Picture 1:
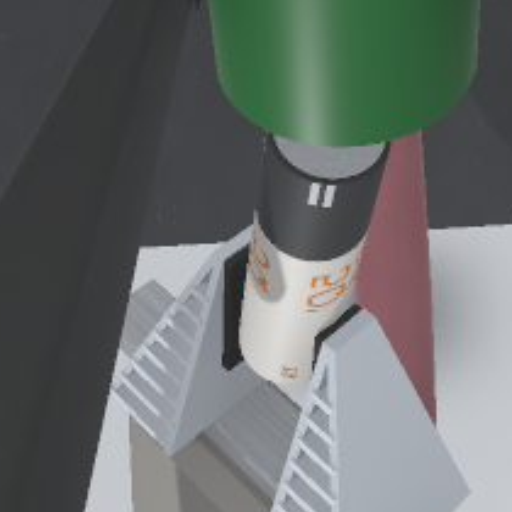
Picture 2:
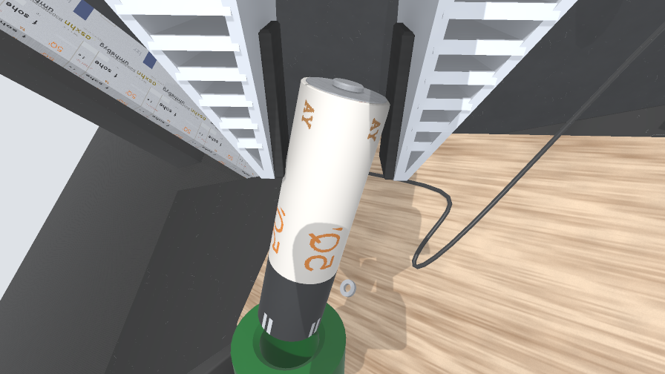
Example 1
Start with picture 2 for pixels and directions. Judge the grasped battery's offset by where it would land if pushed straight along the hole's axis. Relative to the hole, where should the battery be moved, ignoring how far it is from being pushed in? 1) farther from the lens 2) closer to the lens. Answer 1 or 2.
1
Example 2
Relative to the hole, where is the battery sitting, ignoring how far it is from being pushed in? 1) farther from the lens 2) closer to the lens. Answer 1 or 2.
2
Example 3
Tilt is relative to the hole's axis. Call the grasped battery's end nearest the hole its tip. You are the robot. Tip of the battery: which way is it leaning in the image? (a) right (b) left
b
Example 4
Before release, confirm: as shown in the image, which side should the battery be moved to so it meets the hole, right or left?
Left
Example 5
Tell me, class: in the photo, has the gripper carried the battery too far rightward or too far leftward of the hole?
It has carried it too far rightward.
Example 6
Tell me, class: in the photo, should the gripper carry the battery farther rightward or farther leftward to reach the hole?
It should carry it farther leftward.
